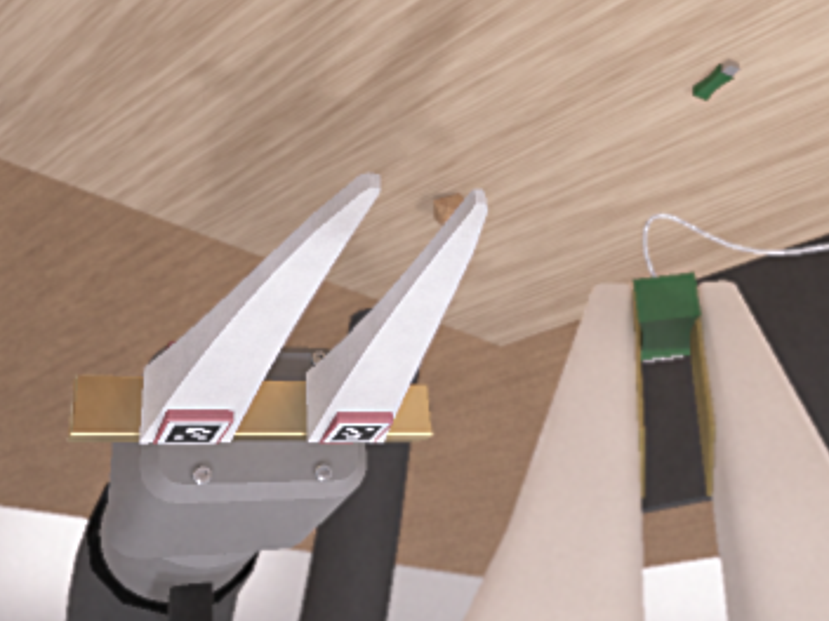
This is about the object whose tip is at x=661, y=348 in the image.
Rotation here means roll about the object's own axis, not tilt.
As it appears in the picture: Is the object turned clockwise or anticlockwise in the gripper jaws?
Anticlockwise
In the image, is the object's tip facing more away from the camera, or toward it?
Away
